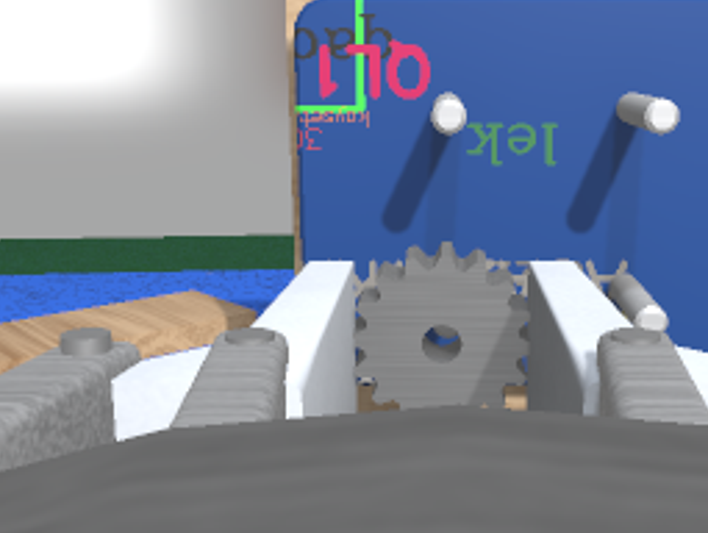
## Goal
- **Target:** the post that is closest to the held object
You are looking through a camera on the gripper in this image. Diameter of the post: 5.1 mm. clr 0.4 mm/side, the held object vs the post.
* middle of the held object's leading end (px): (442,327)
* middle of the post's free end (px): (448,323)
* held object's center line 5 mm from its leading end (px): (441,337)
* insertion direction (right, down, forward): [0.00, -0.24, 0.97]
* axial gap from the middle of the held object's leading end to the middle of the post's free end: 2 mm
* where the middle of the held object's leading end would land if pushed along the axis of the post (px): (442,323)
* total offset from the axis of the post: 1 mm
